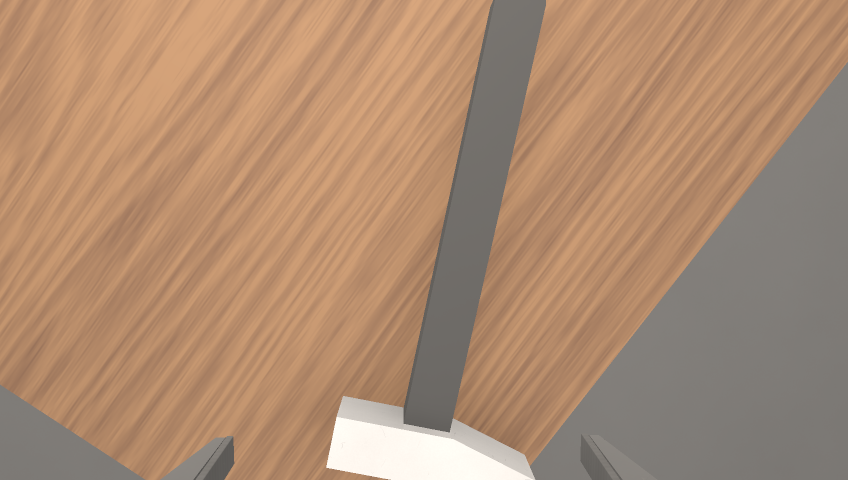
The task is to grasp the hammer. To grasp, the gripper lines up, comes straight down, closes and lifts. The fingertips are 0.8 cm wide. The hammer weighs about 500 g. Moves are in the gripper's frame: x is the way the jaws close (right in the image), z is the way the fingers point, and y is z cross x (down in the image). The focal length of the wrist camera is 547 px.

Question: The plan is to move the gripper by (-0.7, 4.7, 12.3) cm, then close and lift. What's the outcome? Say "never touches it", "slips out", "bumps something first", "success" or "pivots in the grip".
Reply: success
